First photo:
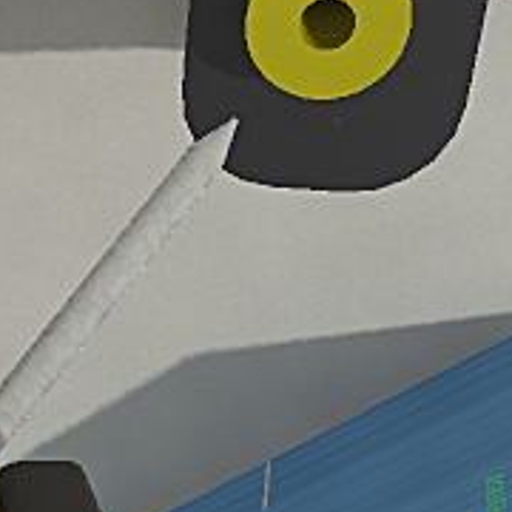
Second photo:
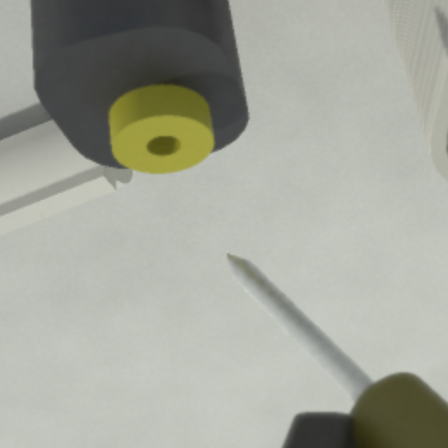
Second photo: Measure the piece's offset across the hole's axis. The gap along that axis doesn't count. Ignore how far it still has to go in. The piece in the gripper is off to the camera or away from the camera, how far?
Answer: To the camera, 2 mm.

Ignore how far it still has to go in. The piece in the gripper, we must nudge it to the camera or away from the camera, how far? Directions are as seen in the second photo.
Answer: Away from the camera, 2 mm.

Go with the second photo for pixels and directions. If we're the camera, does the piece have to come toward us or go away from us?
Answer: away from us

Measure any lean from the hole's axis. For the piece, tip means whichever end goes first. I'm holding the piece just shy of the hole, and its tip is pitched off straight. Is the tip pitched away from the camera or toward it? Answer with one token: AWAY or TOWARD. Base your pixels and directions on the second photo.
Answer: AWAY

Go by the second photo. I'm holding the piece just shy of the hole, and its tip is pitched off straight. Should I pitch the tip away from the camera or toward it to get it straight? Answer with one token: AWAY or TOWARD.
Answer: TOWARD

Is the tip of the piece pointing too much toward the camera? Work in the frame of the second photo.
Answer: No

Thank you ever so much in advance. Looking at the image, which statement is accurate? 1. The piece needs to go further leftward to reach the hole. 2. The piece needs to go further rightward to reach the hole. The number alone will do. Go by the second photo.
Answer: 1

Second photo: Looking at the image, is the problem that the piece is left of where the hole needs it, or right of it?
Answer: It's right of it.

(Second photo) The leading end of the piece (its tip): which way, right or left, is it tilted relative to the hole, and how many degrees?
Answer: Left, 19.3°

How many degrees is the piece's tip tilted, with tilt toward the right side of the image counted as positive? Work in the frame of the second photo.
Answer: -19.3°

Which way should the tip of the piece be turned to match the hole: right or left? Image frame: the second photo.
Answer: Right
